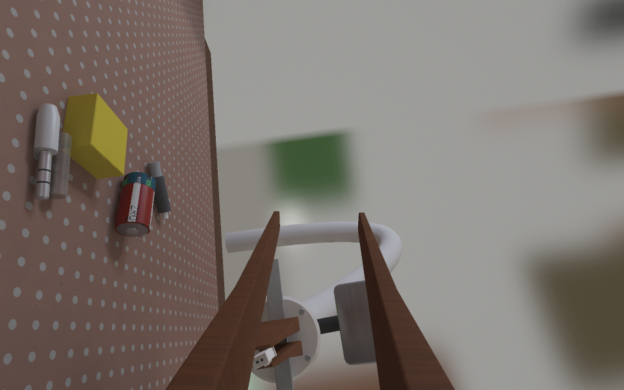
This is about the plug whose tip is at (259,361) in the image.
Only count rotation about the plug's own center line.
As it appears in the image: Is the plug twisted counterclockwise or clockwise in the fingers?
Counterclockwise
